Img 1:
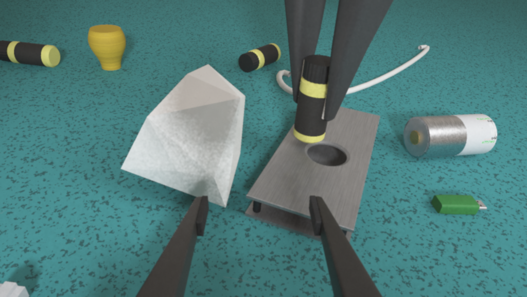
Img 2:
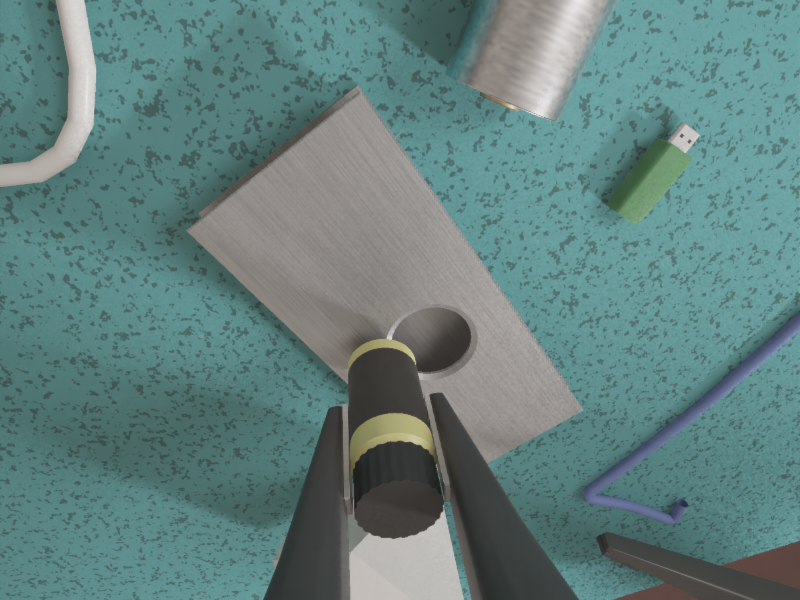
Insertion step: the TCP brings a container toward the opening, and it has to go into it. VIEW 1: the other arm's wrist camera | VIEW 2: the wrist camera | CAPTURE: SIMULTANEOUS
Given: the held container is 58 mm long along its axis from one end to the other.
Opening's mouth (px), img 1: x=327, y=152
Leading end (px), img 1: x=308, y=136
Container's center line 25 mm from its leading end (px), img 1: x=313, y=105
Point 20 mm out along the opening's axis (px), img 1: x=332, y=128
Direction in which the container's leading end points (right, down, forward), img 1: [-0.07, 0.83, 0.55]
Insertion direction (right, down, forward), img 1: [-0.07, 0.83, 0.55]
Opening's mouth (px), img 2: x=432, y=343
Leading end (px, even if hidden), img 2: x=381, y=363
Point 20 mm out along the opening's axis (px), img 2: x=442, y=380
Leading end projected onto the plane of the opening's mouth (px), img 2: x=380, y=355
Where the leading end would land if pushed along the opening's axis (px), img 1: x=307, y=141

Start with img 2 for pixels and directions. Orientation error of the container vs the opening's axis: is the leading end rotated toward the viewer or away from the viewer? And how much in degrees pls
0°

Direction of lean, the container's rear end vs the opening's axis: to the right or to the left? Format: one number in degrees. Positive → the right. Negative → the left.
0

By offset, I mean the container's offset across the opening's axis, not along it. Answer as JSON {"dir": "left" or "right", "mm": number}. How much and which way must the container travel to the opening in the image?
{"dir": "right", "mm": 18.4}

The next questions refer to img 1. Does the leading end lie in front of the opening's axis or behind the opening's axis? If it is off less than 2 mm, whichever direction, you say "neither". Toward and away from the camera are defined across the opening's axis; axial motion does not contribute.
Behind
